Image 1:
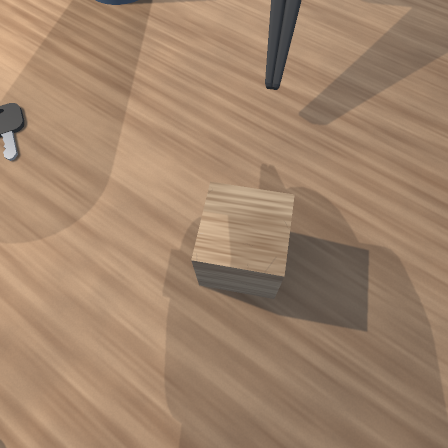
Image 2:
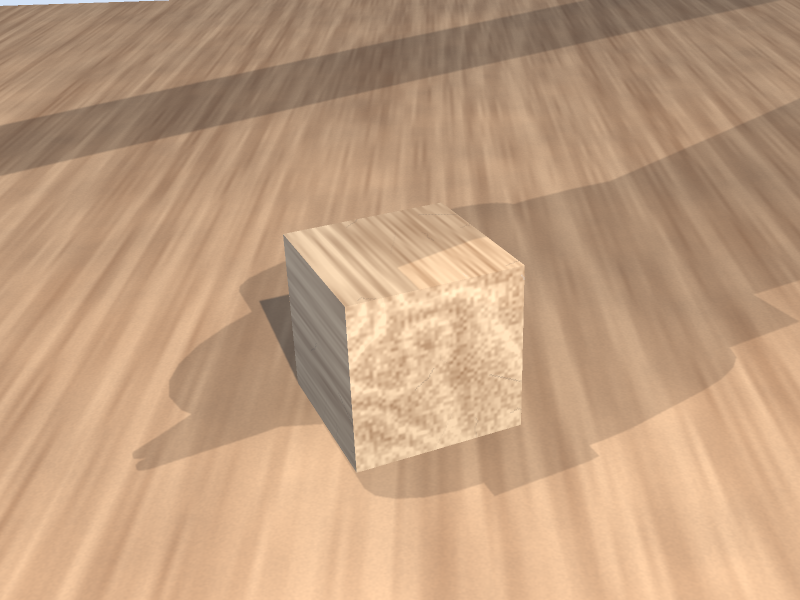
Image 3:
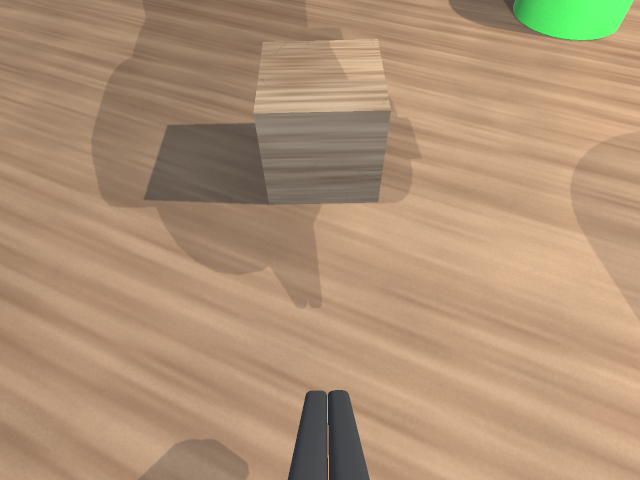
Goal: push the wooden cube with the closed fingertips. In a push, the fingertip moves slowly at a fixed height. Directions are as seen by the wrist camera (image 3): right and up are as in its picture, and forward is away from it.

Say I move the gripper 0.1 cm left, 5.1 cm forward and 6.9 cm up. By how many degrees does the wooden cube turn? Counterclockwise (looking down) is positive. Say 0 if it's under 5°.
0

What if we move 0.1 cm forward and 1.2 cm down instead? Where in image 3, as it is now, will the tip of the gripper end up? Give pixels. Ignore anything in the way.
(327, 467)

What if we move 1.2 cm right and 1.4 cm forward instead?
(377, 388)
